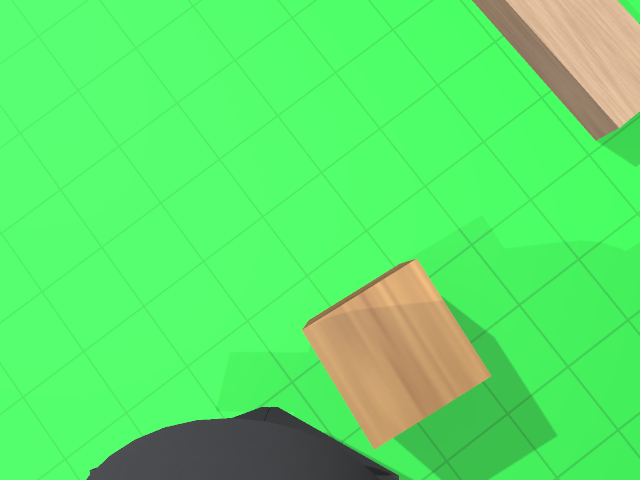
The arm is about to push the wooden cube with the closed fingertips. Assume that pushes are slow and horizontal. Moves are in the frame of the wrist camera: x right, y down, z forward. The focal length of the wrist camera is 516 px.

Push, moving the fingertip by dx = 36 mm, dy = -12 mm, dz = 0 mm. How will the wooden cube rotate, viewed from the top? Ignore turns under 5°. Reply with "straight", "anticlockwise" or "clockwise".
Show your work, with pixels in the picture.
The push goes from [270, 420] to [393, 377].
In the picture, it goes mostly right.
The center of mass is at [388, 344].
The push's line passes below the center of mass.
Pushing right, below the center of mass, turns it counterclockwise.
Answer: anticlockwise

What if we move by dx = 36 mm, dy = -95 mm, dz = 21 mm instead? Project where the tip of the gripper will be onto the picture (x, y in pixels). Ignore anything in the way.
[386, 111]

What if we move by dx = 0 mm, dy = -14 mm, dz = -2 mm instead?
[270, 375]

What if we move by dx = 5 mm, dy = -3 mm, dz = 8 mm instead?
[290, 401]

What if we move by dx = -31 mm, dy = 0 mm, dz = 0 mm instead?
[162, 420]
